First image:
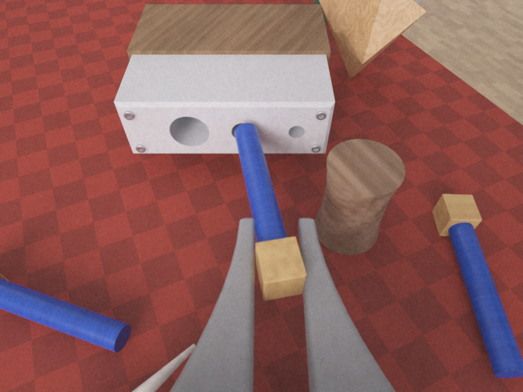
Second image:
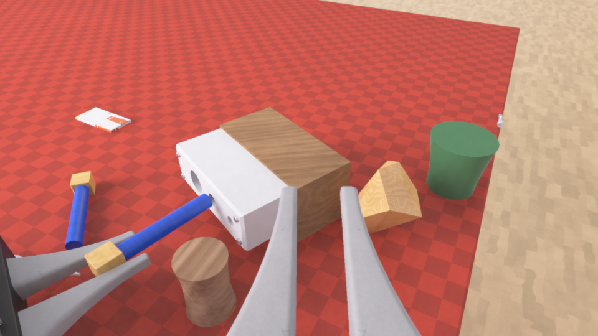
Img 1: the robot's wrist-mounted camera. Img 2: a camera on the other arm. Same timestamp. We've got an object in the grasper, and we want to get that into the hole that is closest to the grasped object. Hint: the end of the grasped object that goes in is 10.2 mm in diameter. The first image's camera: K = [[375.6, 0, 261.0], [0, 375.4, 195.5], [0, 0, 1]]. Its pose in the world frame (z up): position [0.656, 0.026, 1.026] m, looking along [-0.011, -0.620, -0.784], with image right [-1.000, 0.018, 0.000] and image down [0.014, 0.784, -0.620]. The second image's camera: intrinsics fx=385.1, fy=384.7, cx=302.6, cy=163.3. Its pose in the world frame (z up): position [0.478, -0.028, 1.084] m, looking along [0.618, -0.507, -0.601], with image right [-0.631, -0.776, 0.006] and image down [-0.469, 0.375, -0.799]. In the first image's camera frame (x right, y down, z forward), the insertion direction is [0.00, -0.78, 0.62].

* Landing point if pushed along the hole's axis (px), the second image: [212, 197]
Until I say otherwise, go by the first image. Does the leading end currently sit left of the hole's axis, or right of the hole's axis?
Right
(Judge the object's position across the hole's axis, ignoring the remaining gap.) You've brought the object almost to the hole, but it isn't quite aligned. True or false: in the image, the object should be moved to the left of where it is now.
True
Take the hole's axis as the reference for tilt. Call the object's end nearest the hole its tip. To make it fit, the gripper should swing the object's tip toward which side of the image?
Right
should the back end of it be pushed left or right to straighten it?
left
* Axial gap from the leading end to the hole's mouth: 3.8 mm
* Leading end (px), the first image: [245, 132]
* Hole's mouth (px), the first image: [243, 132]
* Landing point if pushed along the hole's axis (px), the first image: [246, 126]
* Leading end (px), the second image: [207, 200]
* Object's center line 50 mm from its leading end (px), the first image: [268, 224]
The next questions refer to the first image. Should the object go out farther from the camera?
Yes
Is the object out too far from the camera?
No
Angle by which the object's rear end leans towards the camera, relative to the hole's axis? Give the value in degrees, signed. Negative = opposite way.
+1
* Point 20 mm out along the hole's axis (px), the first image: [241, 164]
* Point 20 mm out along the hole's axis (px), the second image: [184, 213]
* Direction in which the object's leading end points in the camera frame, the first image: [-0.19, -0.77, 0.61]
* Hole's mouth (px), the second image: [212, 200]
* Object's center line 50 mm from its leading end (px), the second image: [136, 243]
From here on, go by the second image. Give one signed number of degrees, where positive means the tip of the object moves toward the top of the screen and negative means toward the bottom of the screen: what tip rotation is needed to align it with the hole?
-7
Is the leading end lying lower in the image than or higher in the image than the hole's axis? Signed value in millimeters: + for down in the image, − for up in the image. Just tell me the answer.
-1.5
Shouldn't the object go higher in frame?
No
